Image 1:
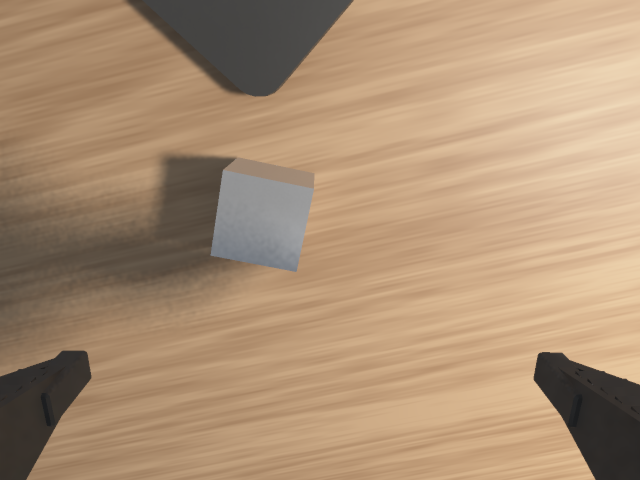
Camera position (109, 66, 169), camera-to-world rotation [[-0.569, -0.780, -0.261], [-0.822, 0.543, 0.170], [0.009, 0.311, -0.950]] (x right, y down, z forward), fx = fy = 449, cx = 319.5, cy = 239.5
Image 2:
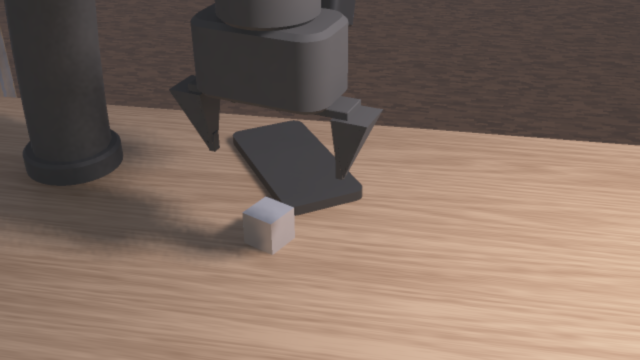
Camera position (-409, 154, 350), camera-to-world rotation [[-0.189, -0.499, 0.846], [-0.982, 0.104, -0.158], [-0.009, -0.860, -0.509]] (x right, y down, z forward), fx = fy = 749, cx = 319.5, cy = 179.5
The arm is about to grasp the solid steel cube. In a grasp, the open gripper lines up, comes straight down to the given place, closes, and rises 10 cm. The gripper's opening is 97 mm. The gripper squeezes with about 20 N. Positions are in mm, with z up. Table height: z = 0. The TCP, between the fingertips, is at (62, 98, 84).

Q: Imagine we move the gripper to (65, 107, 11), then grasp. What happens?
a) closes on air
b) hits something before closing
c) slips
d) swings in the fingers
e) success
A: c

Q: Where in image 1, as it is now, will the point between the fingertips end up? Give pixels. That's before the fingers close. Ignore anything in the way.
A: (291, 258)

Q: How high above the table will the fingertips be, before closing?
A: 11 mm

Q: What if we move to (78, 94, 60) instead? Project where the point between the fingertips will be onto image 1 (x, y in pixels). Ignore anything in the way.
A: (292, 261)
